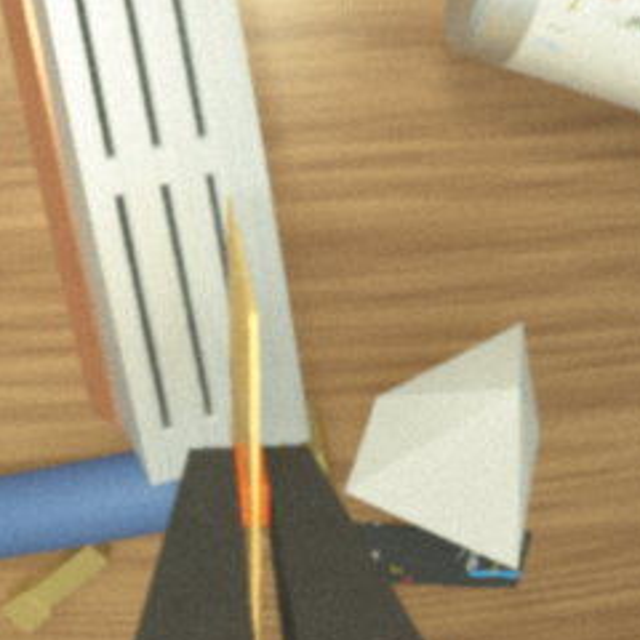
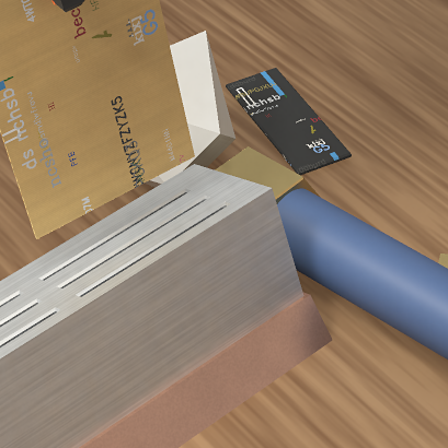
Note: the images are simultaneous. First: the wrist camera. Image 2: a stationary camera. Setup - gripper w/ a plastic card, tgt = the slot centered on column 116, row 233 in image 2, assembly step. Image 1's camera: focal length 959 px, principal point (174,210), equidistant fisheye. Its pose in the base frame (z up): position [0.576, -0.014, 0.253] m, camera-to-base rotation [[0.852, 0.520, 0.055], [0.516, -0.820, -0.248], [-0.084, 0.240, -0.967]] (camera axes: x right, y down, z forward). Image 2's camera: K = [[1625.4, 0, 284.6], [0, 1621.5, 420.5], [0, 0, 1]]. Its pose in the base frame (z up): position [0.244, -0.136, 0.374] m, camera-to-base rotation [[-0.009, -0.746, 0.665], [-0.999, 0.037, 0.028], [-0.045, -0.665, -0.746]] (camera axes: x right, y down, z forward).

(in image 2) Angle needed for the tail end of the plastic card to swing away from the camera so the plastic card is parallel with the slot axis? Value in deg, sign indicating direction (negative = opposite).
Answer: 14
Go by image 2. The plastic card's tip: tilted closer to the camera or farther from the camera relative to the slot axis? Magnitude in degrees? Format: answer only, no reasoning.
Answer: Farther, 14°
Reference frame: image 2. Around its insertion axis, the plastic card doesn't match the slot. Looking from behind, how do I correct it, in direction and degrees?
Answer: Counter-clockwise by 9°
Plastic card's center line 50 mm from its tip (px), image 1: (242,414)
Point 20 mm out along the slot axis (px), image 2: (95,174)
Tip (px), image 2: (116,196)
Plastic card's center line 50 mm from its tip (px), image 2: (76,54)
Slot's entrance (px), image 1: (232,295)
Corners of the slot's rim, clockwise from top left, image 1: (207,179), (214,177), (255,402), (248,404)
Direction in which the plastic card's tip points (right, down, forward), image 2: [0.14, 0.67, 0.73]
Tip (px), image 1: (231,324)
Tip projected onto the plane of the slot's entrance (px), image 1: (215,308)
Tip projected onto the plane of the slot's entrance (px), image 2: (129,233)
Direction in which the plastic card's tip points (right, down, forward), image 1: [0.02, -0.17, 0.99]
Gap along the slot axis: 12 mm
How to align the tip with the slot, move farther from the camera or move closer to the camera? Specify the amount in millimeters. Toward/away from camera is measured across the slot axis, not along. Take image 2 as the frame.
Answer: Farther, 3 mm
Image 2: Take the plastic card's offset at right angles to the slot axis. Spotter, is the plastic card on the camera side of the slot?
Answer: Yes
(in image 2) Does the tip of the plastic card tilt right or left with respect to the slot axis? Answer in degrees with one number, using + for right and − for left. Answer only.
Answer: -3
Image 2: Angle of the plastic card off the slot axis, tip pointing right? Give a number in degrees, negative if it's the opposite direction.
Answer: -3
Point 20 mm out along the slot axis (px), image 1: (260,321)
